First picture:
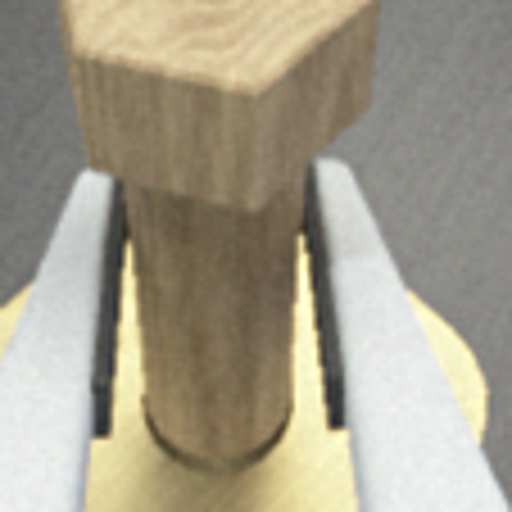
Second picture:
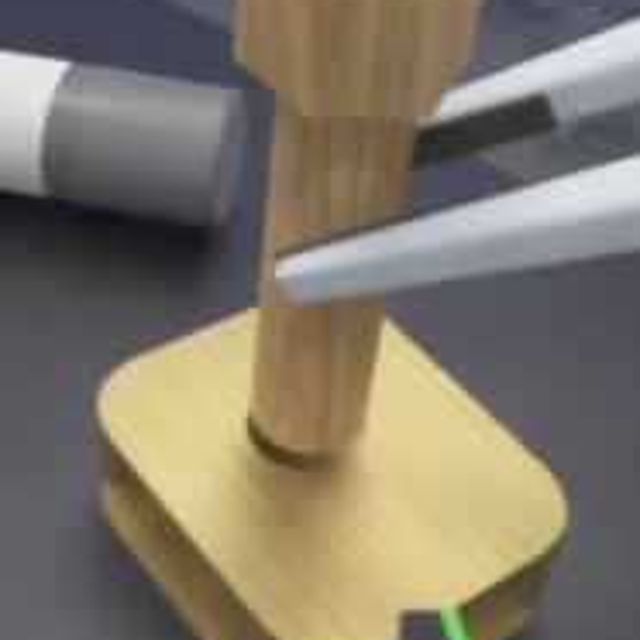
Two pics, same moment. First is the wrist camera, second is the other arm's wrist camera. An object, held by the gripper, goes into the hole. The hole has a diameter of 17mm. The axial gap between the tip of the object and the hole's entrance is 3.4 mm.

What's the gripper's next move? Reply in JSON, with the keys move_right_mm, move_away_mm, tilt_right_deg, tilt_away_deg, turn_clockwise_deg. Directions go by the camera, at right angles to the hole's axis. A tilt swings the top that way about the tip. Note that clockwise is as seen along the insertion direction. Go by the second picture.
{"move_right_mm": 0.0, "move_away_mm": 0.0, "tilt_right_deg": 0, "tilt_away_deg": 0, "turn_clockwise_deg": 0}
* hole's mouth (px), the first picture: (218, 395)
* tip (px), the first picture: (218, 381)
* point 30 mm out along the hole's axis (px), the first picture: (216, 256)
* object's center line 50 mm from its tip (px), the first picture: (213, 121)
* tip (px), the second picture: (308, 409)
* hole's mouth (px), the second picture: (306, 425)
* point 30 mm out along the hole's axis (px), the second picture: (326, 265)
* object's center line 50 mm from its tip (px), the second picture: (346, 112)
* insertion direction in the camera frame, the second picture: [-0.07, 0.74, 0.67]
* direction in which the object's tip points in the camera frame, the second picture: [-0.07, 0.74, 0.67]
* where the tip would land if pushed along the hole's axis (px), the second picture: (306, 425)
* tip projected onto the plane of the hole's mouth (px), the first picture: (218, 395)

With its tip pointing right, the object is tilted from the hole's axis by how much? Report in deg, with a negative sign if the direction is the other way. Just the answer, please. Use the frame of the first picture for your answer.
0

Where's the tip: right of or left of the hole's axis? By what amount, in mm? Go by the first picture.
0.0 mm
